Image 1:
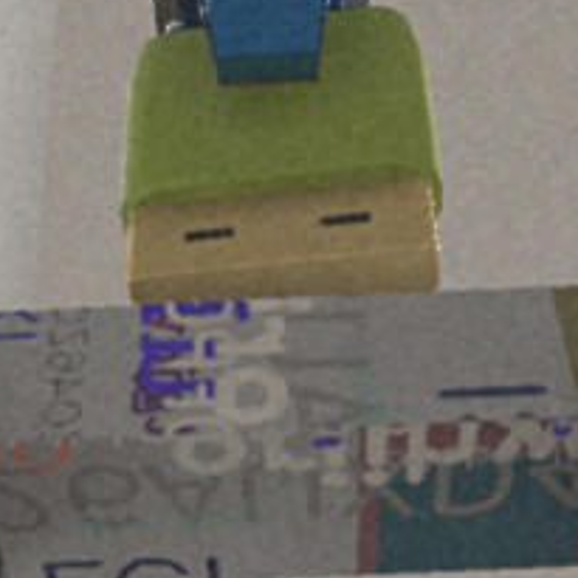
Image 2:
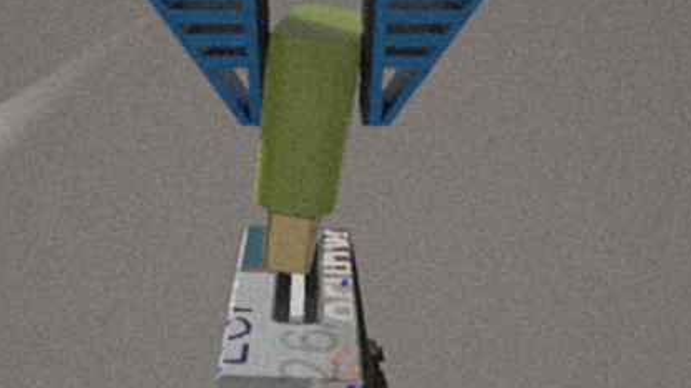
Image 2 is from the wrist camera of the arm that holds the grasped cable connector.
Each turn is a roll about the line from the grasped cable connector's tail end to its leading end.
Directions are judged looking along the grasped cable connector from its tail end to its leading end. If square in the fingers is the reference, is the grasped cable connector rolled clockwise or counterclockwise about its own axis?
clockwise
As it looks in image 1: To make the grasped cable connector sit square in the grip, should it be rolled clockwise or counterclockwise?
clockwise
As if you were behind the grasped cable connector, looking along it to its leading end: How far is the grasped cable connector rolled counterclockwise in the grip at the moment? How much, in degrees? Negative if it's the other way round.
-6
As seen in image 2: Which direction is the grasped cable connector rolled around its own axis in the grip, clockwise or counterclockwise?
clockwise
